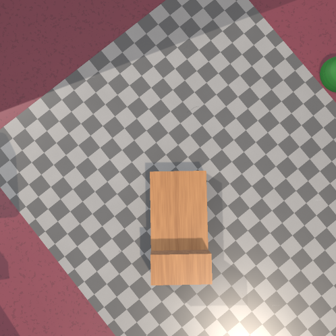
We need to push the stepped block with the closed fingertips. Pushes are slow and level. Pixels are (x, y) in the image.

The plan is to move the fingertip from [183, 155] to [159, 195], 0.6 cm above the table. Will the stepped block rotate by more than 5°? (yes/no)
yes
